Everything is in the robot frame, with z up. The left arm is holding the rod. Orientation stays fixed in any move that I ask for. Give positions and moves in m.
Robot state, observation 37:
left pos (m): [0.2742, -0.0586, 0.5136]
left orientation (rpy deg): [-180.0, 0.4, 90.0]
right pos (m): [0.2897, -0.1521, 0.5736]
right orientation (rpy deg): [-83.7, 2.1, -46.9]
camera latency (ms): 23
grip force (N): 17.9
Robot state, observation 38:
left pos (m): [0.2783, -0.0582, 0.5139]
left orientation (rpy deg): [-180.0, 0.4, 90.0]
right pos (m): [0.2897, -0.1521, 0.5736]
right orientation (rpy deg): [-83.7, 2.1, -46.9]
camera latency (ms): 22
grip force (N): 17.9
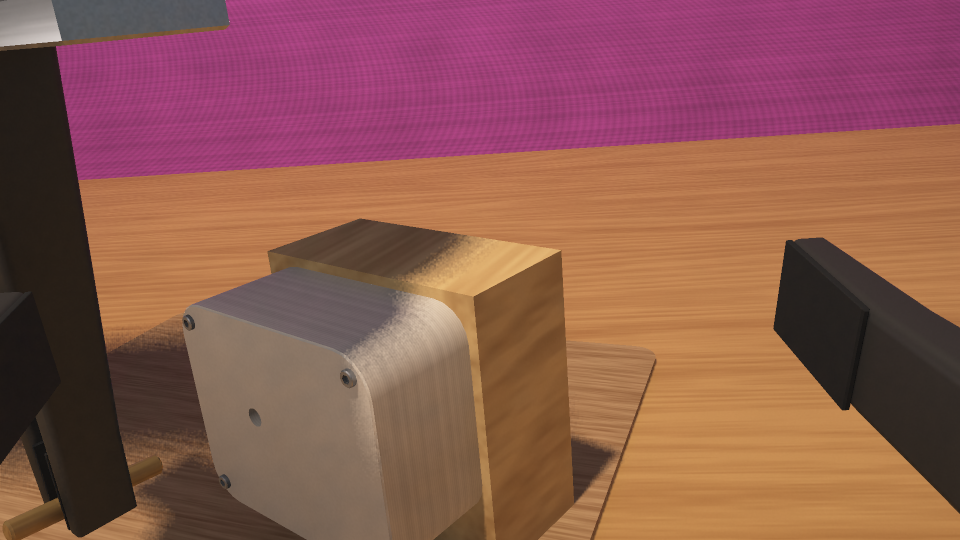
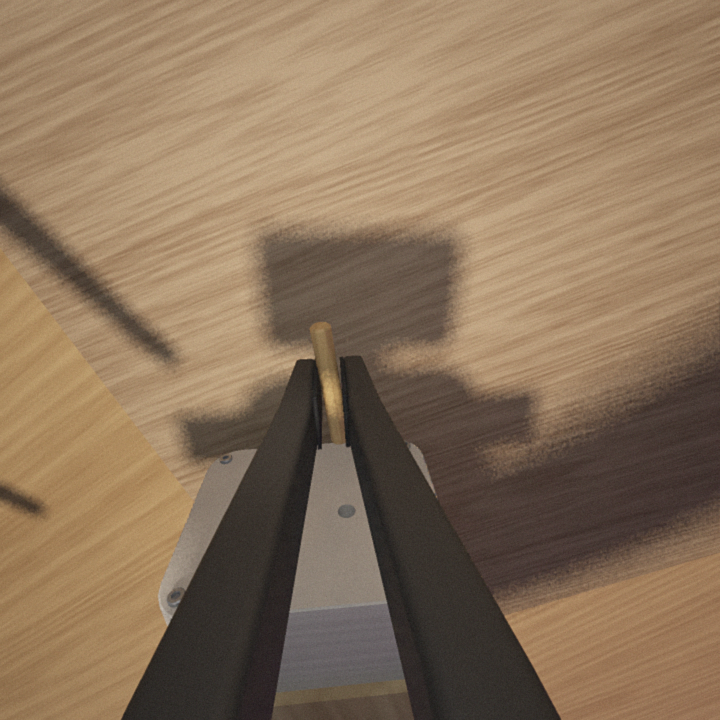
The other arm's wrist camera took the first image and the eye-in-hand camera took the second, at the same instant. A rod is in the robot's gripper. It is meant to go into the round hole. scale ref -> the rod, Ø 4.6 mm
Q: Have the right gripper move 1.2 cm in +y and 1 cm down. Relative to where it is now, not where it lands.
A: [0.0000, 0.0120, -0.0100]
